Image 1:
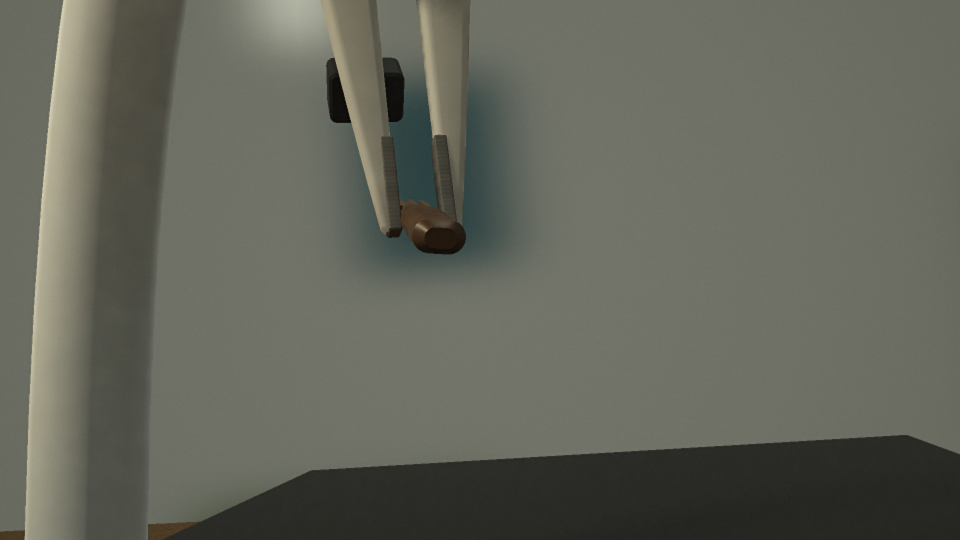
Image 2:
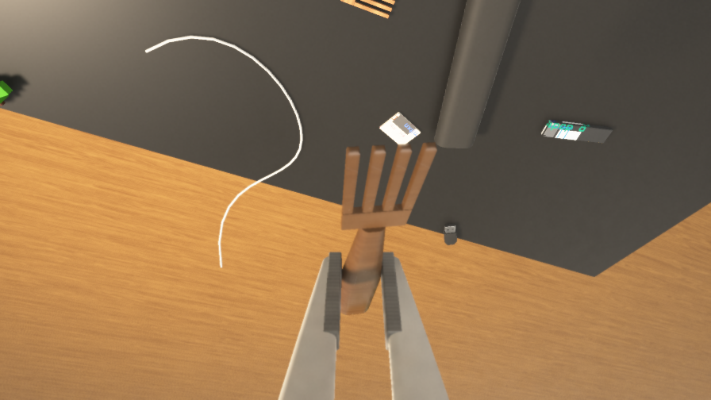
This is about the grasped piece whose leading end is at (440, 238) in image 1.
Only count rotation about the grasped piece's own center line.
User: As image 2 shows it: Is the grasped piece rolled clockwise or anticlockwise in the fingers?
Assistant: Anticlockwise
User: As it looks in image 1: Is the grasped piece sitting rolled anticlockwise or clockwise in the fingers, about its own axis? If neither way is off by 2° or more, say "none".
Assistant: Clockwise
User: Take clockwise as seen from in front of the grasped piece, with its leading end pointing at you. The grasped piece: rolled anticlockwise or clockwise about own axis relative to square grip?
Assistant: Clockwise
